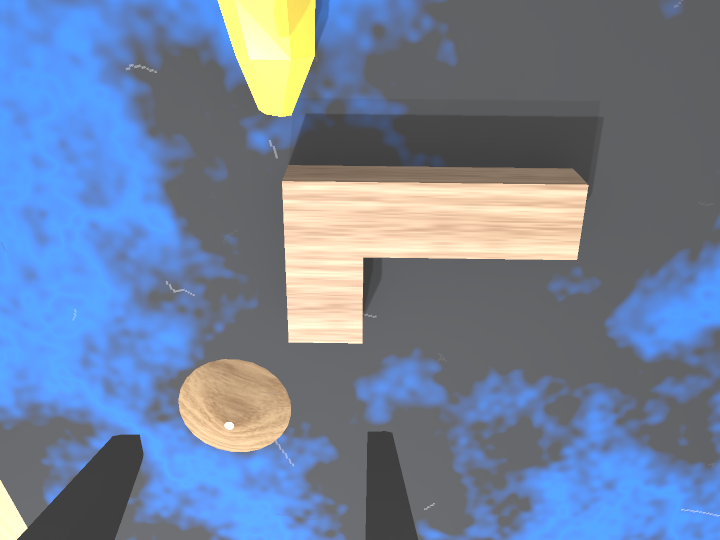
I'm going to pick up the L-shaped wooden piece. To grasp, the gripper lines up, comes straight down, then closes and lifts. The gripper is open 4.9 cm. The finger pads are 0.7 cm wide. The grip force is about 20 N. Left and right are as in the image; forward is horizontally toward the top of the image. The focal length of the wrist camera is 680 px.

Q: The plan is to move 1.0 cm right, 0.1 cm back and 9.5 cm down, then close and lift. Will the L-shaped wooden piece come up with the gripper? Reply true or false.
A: true

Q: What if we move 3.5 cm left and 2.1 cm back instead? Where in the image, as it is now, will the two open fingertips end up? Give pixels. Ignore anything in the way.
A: [2, 516] and [213, 514]
